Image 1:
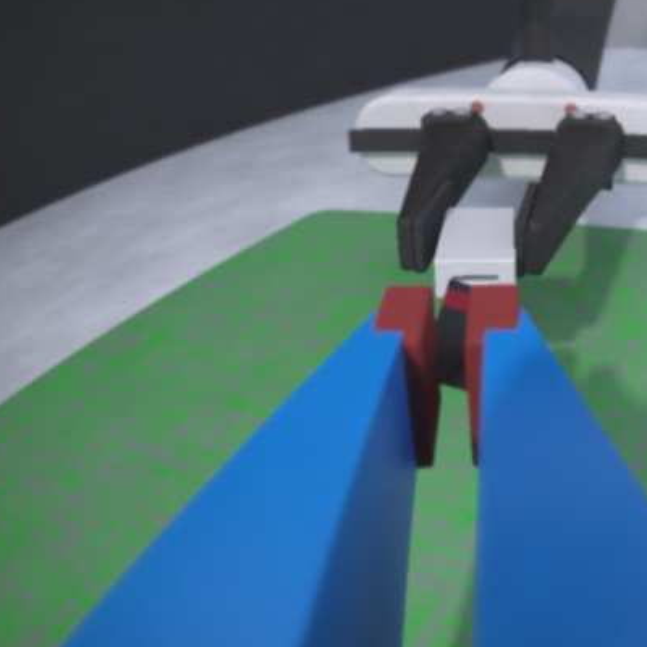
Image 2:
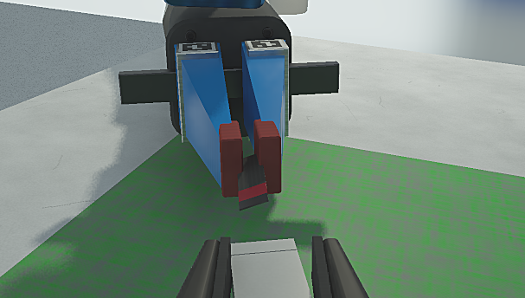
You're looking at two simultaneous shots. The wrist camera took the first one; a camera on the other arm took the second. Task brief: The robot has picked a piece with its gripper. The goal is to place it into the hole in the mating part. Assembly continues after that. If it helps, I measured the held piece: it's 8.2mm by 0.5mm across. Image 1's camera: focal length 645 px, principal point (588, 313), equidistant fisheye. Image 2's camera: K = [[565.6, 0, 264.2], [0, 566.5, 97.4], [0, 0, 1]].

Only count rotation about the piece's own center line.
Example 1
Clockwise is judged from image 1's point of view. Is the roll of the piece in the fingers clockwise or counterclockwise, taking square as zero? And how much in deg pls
clockwise, 18 deg
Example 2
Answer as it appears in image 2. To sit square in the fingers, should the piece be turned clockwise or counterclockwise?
clockwise
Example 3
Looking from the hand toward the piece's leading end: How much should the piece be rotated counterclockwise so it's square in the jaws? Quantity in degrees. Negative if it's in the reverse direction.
+18
